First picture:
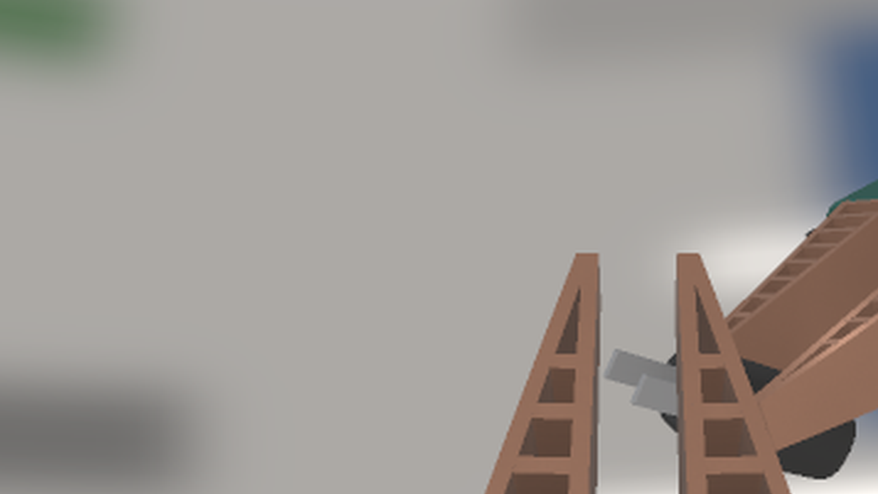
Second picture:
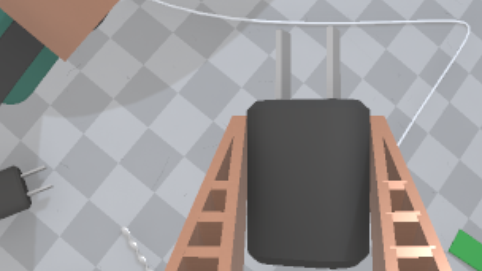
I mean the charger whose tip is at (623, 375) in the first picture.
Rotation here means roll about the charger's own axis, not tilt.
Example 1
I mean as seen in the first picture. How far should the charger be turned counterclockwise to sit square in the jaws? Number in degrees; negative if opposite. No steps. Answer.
19.0
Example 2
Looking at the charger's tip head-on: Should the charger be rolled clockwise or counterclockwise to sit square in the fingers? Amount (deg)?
19.0 deg counterclockwise
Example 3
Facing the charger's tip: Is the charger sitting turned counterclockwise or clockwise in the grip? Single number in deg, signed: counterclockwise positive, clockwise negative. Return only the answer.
-19.0
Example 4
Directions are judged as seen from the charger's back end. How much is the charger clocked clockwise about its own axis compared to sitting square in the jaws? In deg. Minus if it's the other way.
-19.0
